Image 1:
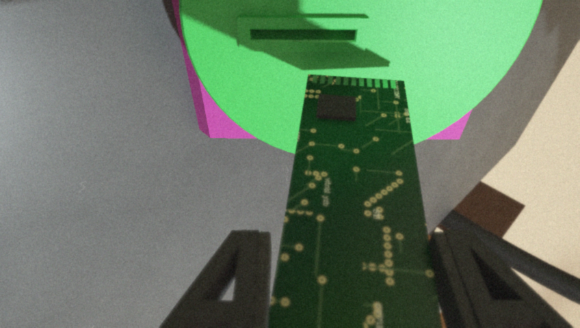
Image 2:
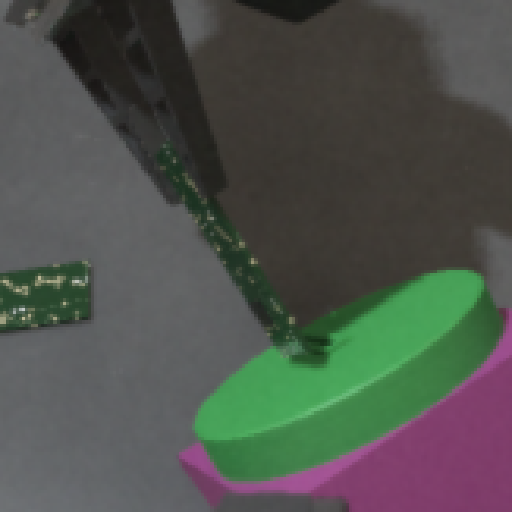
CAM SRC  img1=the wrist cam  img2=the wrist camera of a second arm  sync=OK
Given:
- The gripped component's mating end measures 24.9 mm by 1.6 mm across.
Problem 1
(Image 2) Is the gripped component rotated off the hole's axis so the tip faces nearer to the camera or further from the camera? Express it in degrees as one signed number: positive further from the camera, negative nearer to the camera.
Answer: -6

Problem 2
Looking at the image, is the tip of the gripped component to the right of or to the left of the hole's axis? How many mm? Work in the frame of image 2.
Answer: 6.5 mm left

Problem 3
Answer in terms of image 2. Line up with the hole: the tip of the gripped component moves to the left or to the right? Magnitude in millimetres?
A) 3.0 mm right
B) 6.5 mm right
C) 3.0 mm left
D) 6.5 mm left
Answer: B

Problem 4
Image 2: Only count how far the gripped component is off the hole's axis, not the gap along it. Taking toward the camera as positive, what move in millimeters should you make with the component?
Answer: -16.4 mm

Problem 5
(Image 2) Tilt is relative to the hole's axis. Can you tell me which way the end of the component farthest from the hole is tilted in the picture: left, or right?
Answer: Left

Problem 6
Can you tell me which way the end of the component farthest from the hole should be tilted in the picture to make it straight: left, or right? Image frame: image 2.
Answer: Right

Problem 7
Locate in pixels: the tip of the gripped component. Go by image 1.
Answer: (355, 79)

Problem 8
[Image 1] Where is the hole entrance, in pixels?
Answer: (302, 35)

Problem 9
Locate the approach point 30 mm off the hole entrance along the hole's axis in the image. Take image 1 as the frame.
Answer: (306, 106)

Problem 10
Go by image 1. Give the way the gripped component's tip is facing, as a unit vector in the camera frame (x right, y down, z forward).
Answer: [0.13, -0.72, 0.68]

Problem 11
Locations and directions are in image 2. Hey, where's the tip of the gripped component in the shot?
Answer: (297, 354)

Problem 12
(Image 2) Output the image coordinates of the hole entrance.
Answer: (316, 340)

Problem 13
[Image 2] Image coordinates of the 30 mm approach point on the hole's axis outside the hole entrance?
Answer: (266, 246)

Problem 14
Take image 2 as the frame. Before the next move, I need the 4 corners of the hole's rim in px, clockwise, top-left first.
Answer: (297, 339), (304, 335), (337, 340), (329, 345)

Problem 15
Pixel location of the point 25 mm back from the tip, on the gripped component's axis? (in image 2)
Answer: (246, 275)

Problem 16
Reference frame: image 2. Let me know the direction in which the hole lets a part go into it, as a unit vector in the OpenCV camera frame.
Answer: [0.44, 0.87, 0.23]

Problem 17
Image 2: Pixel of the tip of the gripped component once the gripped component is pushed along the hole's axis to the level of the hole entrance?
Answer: (302, 363)

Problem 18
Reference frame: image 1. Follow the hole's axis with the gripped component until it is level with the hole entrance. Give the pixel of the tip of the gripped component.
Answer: (353, 74)

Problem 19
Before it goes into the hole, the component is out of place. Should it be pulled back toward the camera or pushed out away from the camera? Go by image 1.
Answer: Pulled back

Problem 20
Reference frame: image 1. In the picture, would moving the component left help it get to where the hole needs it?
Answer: Yes

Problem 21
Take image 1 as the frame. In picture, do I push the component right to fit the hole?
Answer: No
